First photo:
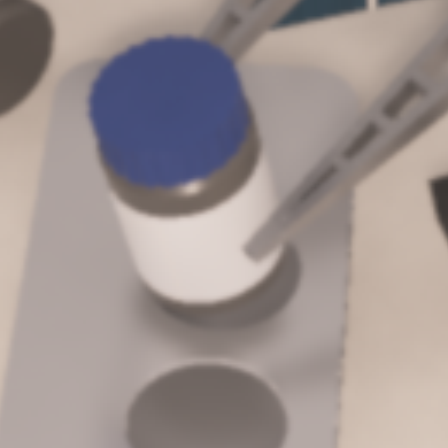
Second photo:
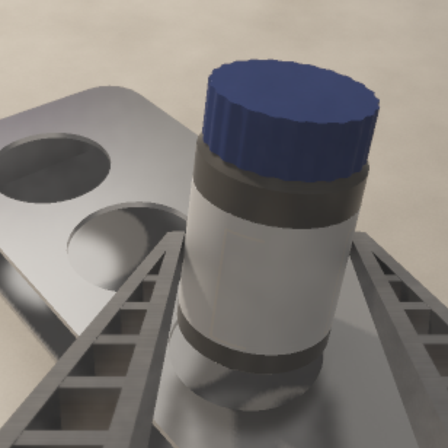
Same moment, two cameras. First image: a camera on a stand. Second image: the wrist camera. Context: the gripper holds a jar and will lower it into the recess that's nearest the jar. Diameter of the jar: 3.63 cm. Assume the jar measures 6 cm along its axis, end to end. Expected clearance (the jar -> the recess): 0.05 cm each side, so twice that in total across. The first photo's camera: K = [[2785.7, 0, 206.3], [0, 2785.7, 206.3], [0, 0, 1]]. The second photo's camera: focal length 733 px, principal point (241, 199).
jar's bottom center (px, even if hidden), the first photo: (214, 258)
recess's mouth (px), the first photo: (223, 269)
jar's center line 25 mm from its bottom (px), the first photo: (194, 192)
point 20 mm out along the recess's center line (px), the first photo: (221, 213)
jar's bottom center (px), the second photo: (252, 327)
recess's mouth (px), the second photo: (246, 345)
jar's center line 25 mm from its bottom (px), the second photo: (267, 238)
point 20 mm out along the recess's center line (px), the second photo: (252, 285)
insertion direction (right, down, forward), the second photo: [-0.06, 0.78, 0.62]
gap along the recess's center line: 5 mm
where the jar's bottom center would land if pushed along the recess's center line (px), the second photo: (251, 340)
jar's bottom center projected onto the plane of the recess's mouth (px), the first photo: (215, 270)
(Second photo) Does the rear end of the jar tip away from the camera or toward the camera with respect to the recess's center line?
away
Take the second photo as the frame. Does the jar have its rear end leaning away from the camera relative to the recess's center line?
yes
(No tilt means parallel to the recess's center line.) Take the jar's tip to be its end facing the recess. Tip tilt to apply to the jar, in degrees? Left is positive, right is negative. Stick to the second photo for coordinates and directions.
-4°
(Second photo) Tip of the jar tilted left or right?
Left
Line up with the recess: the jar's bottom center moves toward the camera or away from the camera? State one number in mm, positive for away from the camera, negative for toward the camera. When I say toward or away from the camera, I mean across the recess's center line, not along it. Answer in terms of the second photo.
-2
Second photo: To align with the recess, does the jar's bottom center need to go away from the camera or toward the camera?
toward
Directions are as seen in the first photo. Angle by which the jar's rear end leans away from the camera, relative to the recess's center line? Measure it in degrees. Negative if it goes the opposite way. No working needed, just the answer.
-3
